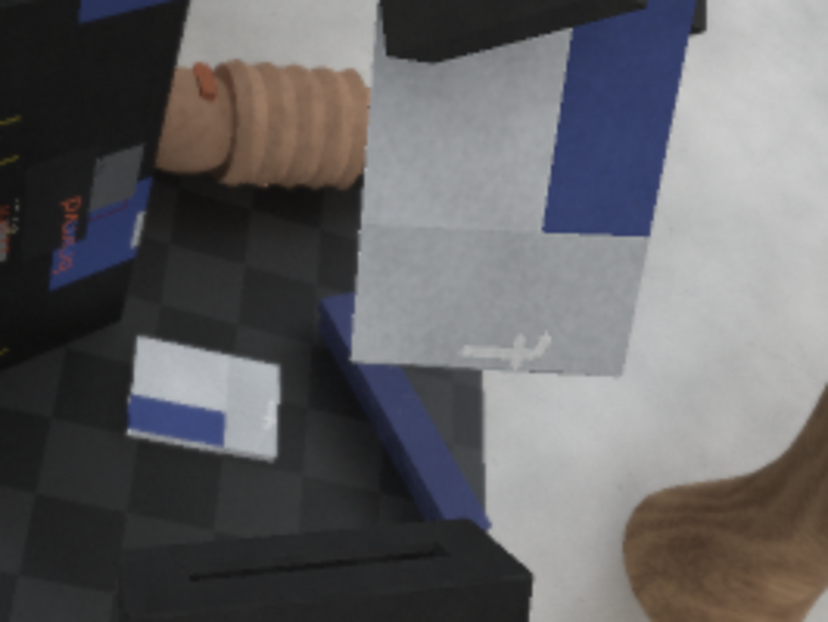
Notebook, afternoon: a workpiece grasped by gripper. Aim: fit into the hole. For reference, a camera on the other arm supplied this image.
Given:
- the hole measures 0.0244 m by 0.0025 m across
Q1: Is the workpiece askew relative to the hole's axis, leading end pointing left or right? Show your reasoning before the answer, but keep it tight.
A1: Leading end at (483, 368)
20 mm back along its center line: (517, 117)
If it were straight, that would be at (502, 117)
The difference has a component of 15.0 px right
At about 12.64 px/mm, that's 15.0 / 12.64 = 1.2 mm
Its rear end leans asin(1.2 / 20) = 3° that way, so its leading end points left
Answer: Left
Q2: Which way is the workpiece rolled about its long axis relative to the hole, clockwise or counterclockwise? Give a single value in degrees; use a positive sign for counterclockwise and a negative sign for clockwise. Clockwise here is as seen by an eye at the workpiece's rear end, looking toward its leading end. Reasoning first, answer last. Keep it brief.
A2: Across its leading end, its midline runs from (350, 361) to (619, 375)
Matched to the hole, that would run from (355, 367) to (604, 368)
So it's rolled about 16° clockwise
Answer: -16
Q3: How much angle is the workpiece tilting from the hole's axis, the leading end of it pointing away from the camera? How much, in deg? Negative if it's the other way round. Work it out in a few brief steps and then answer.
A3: If it were straight, the workpiece would be seen about 79° from end-on
It's seen about 80° from end-on
Its rear end leans 80 - 79 = 1° farther from the camera, so its leading end points closer to the camera
Answer: -1
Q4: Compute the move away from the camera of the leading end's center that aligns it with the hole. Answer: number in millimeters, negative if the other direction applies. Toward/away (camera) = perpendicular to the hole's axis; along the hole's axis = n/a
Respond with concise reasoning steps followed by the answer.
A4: Leading end at (483, 368), hole at (316, 560)
Gap along the axis ≈ 17.5 mm
Pushed straight in, it lands at (470, 548)
Its miss has a component of 17.2 px farther from the camera
Scale that way ≈ 3.89 px/mm
Offset = 17.2 / 3.89 = 4.4 mm
Answer: -4.4
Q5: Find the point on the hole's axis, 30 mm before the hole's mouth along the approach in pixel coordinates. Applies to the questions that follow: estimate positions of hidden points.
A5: (316, 223)
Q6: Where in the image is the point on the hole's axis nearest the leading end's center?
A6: (316, 377)
